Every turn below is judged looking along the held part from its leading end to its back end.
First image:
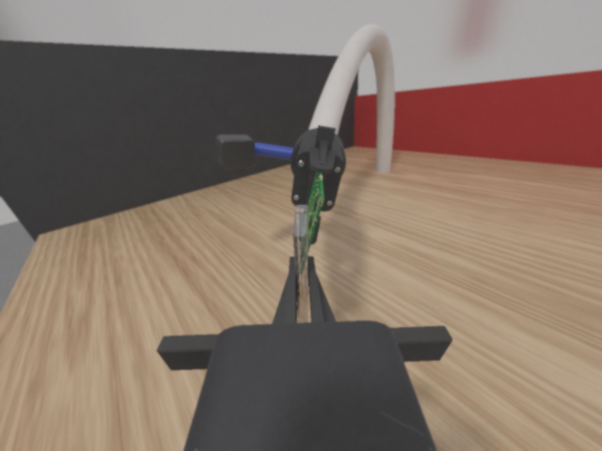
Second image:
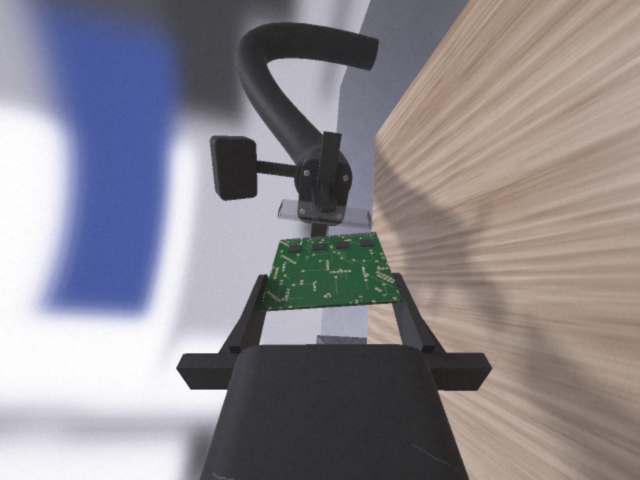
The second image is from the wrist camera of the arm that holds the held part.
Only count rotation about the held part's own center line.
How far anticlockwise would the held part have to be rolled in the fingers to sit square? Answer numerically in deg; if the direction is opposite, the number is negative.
3.9
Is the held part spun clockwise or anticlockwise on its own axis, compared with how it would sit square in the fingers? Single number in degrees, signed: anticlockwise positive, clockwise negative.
-3.9
